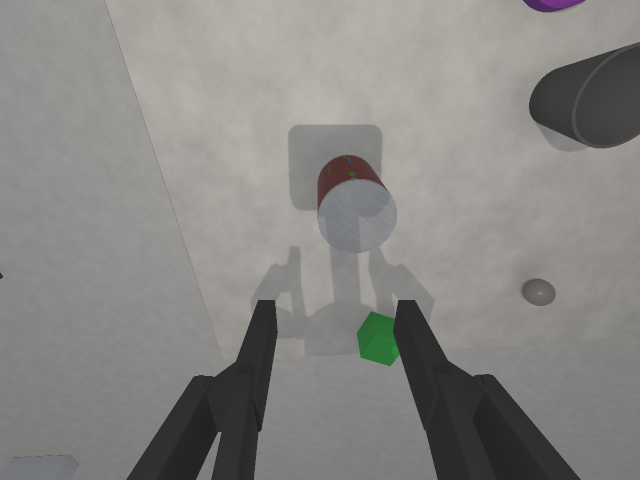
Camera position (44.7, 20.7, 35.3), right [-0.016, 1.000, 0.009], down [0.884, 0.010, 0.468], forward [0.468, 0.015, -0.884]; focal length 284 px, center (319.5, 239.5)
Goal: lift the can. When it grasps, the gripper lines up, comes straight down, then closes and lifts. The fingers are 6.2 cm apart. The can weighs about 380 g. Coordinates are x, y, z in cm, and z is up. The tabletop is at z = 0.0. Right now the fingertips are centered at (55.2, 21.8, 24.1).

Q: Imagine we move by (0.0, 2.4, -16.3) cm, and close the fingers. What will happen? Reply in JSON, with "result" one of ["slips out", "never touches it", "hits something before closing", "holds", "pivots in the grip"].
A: {"result": "hits something before closing"}

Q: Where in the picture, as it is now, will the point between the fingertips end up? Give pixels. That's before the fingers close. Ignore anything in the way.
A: (349, 205)

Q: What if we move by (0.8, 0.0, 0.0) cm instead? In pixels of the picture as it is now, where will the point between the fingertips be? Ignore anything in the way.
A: (335, 328)

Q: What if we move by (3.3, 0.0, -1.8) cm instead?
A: (332, 336)

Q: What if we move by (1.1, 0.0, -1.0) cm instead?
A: (334, 319)

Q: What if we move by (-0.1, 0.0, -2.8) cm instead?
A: (333, 282)

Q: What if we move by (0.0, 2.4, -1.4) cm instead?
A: (377, 299)

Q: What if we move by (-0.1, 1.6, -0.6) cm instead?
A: (365, 307)

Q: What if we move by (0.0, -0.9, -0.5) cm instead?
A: (318, 309)

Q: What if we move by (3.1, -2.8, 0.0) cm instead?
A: (284, 357)
